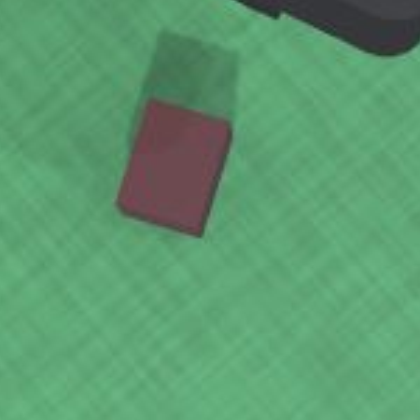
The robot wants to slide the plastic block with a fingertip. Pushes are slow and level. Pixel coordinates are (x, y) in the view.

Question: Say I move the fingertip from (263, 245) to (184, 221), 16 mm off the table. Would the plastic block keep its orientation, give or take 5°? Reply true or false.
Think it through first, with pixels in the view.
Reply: In the view, it goes mostly left.
The center of mass is at (175, 169).
The push's line passes below the center of mass.
Pushing left, below the center of mass, turns it clockwise.
Answer: false
